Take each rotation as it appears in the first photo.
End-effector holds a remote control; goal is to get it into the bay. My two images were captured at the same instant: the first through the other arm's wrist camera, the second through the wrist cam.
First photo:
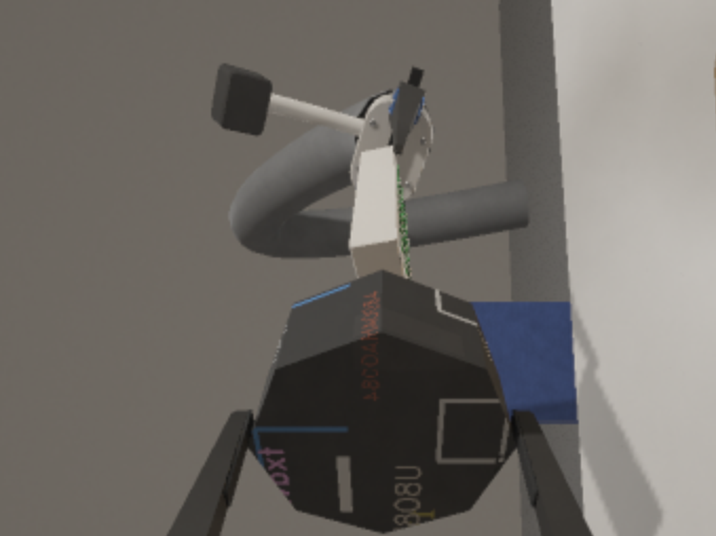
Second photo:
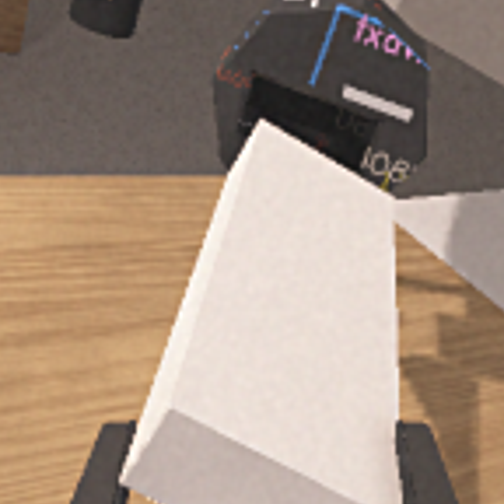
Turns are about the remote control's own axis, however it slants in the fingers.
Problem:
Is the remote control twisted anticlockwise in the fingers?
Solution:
yes
